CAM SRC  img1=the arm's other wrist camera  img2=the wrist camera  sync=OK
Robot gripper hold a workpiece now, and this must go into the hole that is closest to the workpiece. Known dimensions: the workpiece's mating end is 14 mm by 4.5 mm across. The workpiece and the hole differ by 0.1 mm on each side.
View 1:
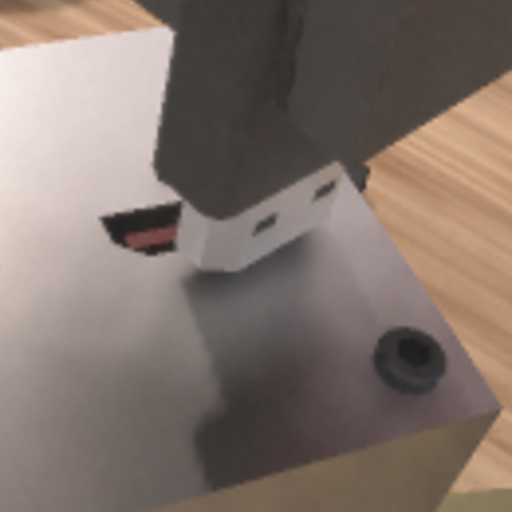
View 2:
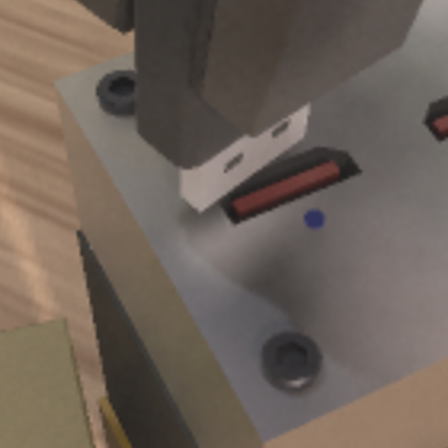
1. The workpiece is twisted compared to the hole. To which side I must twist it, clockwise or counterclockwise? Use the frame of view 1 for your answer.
Clockwise
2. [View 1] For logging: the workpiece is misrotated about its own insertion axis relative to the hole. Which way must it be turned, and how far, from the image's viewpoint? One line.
clockwise 17 degrees
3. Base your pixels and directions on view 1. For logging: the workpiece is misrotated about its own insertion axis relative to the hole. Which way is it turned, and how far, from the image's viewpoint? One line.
counterclockwise 17 degrees
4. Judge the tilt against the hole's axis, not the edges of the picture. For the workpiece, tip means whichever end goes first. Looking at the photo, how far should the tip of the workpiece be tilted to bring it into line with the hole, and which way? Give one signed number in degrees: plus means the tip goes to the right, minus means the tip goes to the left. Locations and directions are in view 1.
-3°
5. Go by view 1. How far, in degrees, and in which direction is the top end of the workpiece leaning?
3° to the left
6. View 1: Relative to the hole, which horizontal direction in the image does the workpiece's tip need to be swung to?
Left
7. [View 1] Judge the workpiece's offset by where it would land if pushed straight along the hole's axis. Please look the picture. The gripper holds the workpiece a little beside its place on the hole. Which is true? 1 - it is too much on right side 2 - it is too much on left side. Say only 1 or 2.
1
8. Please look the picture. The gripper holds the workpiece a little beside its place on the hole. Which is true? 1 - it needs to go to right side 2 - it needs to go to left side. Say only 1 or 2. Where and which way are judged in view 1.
2
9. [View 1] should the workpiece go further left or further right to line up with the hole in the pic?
further left
